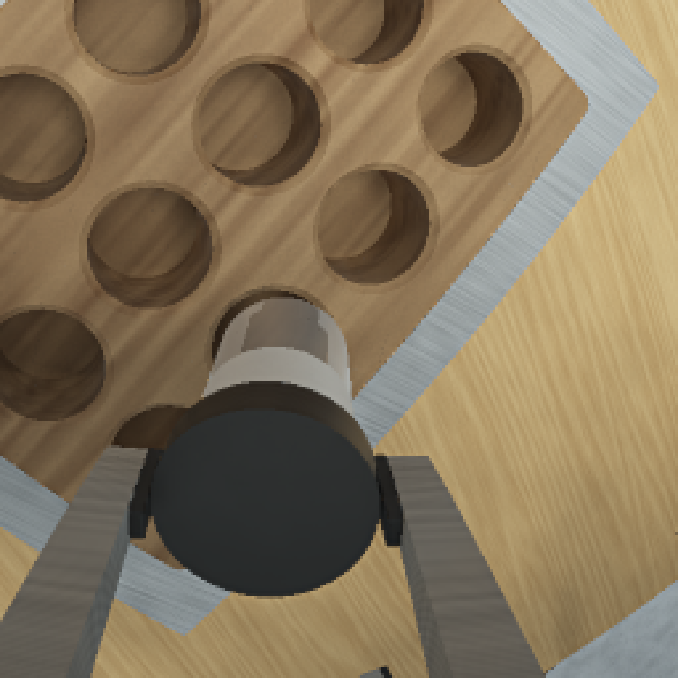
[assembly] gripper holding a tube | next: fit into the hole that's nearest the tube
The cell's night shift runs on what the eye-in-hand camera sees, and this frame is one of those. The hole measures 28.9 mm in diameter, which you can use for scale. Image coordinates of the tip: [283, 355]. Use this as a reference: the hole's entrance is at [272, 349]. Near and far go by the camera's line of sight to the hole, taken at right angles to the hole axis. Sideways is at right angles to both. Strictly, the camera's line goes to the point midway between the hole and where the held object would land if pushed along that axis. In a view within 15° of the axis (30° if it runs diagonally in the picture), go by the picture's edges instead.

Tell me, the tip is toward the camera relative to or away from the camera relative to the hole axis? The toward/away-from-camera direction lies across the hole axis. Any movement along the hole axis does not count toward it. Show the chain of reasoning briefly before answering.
Tip at [283, 355], hole at [272, 349]
Gap along the axis ≈ 18.9 mm
Pushed straight in, it lands at [264, 327]
Its miss has a component of 22.4 px toward the camera
Scale that way ≈ 3.82 px/mm
Offset = 22.4 / 3.82 = 5.9 mm
So: Toward
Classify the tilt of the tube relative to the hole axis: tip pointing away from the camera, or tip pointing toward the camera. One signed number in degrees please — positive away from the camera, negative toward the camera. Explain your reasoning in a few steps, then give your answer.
Tip at [283, 355]
50 mm back along its center line: [270, 463]
If it were straight, that would be at [358, 463]
The difference has a component of 40.1 px toward the camera
At about 5.17 px/mm, that's 40.1 / 5.17 = 7.8 mm
Its tail end leans asin(7.8 / 50) = 9° that way, so its tip points away from the camera
So: 9
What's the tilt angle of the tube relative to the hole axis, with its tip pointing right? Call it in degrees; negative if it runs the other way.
13
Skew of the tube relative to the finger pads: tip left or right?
Right
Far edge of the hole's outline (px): [302, 393]
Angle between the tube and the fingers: 3°
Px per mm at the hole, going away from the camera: 3.8
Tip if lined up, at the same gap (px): [292, 379]
